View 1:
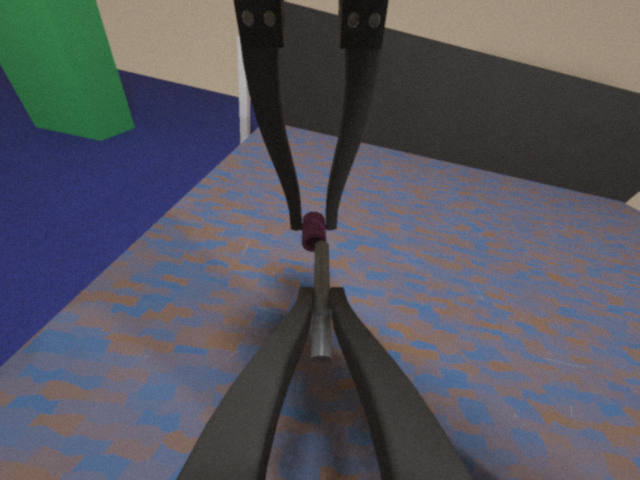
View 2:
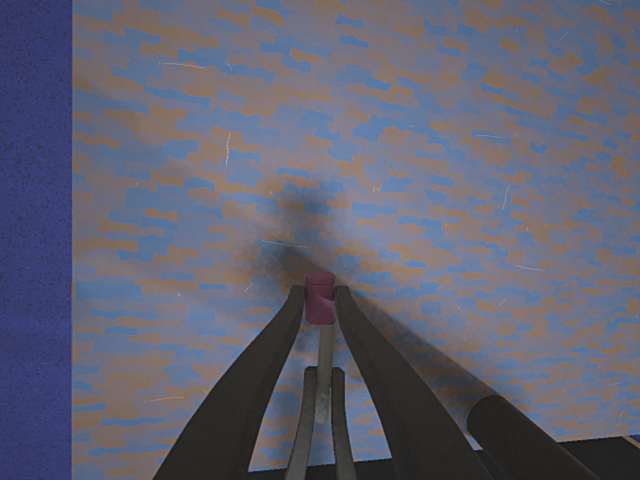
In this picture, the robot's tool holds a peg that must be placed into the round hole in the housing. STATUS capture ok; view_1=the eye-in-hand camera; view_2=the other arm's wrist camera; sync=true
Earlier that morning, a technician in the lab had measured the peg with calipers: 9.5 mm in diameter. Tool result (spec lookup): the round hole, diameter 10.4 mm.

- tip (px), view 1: (322, 245)
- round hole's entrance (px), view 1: (314, 243)
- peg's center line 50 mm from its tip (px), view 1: (321, 316)
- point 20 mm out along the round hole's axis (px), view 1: (314, 265)
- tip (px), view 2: (328, 319)
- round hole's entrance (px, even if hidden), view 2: (319, 318)
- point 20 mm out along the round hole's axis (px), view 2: (318, 350)
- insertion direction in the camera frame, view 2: [0.01, -0.99, -0.13]
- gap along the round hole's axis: 1.4 mm
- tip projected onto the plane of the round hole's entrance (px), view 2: (328, 317)
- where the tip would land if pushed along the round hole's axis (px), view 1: (321, 244)
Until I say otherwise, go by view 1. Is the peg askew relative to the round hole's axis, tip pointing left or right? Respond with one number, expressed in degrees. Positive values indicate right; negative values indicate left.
3
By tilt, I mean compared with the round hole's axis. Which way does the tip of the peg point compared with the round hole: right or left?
Right
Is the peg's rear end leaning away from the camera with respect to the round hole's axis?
yes
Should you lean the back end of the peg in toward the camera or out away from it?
toward
